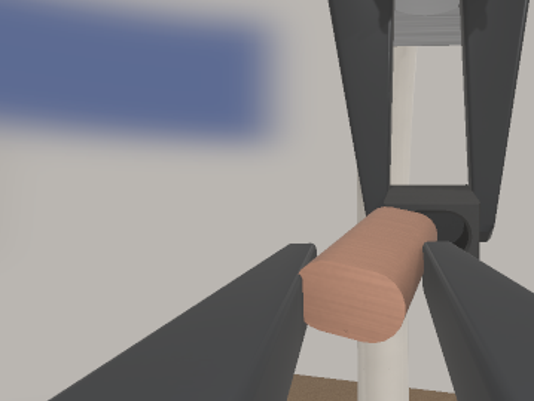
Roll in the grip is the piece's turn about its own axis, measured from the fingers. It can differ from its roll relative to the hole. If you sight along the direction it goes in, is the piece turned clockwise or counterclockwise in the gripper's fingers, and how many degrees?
Clockwise, 10.8 degrees
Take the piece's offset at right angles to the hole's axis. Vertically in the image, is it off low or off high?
High
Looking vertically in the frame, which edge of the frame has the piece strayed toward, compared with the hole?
The top edge
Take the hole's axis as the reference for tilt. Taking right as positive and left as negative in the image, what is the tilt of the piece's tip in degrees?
7.1°
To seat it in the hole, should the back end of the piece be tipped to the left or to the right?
right
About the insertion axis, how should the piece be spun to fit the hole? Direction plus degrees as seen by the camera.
CCW 10.8°
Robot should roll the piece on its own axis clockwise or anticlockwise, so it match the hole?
anticlockwise
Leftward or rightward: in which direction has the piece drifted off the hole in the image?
Leftward
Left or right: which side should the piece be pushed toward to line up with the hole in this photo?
right
